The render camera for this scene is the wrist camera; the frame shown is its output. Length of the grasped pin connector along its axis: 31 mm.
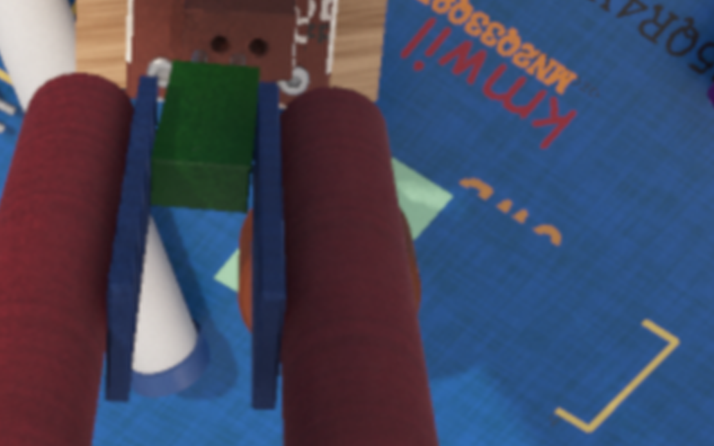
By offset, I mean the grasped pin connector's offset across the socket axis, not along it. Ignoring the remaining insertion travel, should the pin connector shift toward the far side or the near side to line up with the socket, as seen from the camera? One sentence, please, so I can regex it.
It should shift toward the near side.

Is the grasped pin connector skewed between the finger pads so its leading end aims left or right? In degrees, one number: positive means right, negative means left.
3

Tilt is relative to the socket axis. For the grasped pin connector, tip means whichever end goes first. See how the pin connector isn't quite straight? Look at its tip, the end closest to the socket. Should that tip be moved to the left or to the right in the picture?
Left

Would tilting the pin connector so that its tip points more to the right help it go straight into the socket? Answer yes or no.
no

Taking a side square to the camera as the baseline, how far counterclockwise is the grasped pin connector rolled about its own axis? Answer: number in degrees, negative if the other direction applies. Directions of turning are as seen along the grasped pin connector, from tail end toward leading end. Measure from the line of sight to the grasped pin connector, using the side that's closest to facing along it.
5
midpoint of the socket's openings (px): [238, 46]
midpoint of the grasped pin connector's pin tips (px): [219, 57]
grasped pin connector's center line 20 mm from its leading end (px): [207, 135]
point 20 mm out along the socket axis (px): [236, 123]
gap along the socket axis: 1.6 mm
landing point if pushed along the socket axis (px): [219, 52]
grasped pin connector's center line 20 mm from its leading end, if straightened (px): [215, 136]
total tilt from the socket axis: 3°
